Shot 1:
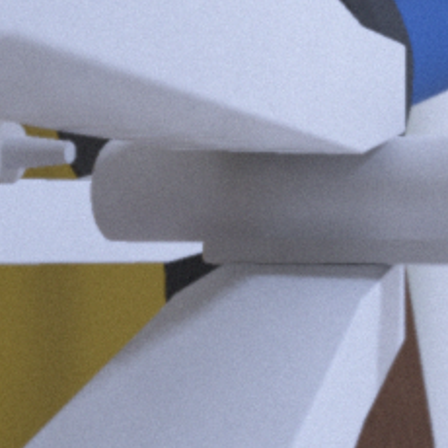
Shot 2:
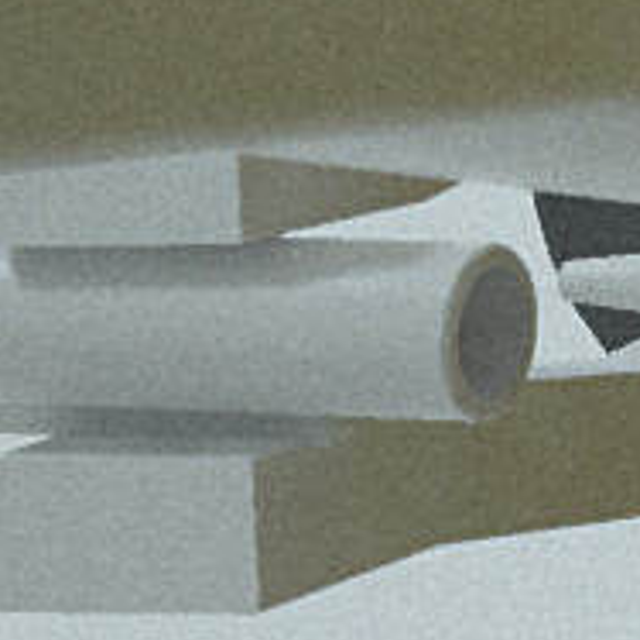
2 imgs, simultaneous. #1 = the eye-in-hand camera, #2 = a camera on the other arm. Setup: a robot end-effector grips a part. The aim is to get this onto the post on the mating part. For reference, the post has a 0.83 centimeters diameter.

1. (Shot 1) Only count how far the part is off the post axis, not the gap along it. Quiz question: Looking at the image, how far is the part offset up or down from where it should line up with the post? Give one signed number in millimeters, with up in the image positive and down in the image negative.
-4 mm
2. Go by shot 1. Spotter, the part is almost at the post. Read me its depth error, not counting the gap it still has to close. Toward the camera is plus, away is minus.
+2 mm
